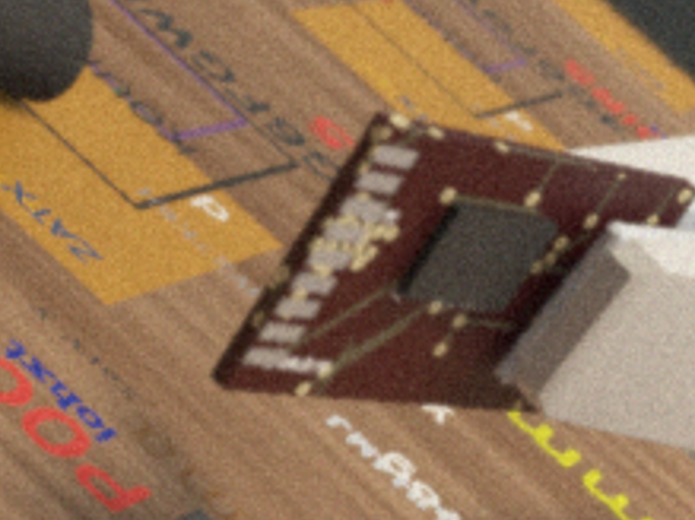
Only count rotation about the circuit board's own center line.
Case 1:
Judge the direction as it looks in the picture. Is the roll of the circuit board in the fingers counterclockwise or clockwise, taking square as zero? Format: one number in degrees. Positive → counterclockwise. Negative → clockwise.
4

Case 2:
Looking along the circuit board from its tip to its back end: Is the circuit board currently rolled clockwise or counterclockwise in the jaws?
counterclockwise

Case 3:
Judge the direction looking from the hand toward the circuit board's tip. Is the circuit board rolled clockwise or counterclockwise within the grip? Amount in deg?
4° clockwise

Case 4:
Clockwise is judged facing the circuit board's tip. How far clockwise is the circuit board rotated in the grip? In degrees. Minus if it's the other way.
-4
